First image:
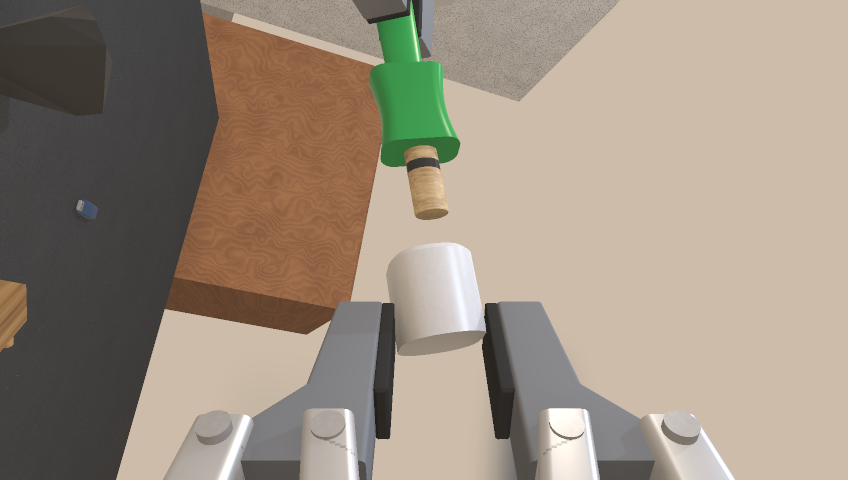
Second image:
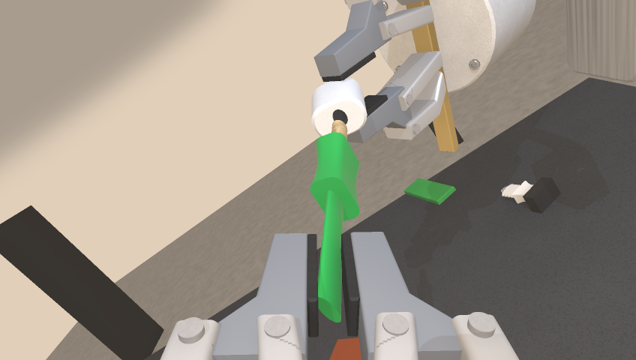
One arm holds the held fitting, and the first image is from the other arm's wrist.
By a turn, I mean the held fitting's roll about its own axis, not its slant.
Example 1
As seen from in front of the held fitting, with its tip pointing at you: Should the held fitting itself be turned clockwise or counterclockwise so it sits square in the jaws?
counterclockwise

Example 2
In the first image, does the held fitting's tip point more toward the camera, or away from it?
toward

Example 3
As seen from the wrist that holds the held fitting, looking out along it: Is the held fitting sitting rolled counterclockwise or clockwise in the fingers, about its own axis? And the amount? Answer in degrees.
counterclockwise, 26.4°

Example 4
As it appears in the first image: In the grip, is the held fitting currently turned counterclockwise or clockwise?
clockwise
